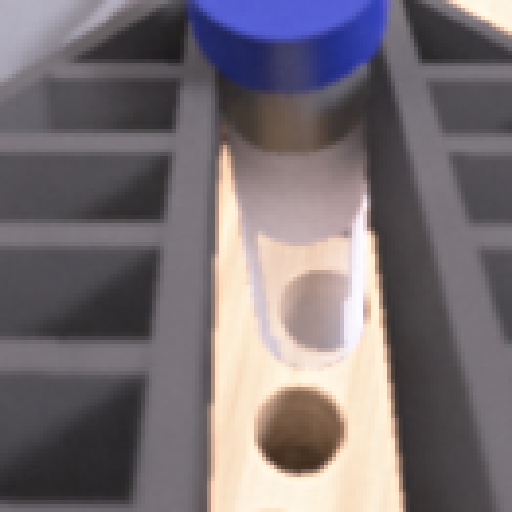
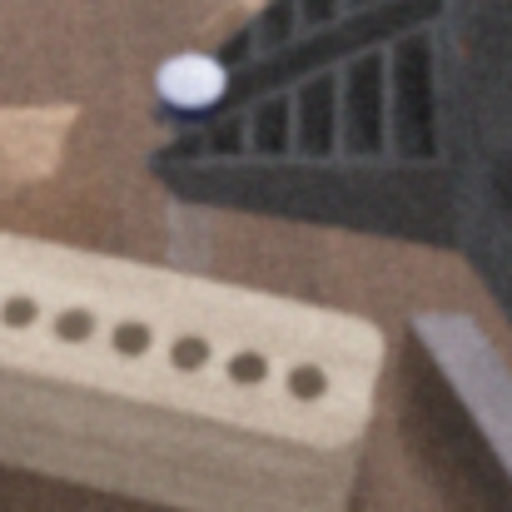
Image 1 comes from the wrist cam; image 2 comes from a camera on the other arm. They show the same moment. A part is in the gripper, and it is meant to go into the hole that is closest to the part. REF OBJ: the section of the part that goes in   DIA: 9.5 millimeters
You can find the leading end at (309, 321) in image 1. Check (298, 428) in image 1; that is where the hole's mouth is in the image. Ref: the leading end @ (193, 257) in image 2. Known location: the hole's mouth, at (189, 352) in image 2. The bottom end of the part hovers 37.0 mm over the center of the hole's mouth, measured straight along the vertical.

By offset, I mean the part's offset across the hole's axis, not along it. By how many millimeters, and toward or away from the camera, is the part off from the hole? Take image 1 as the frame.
0.9 mm toward the camera.

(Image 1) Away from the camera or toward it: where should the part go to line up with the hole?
Away from it

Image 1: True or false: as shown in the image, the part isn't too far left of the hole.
True

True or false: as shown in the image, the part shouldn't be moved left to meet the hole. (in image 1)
False
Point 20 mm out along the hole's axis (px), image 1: (300, 372)
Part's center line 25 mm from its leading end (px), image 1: (301, 202)
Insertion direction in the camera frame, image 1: [0.04, 0.50, 0.86]
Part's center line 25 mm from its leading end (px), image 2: (192, 187)
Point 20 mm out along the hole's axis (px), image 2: (189, 304)
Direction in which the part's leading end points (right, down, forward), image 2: [0.01, 0.43, 0.90]
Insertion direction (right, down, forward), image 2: [0.00, 0.46, 0.89]
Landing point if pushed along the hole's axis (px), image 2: (193, 350)
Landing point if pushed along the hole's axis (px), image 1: (304, 437)

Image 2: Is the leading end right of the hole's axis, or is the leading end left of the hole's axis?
Right

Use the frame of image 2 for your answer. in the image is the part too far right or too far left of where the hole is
too far right
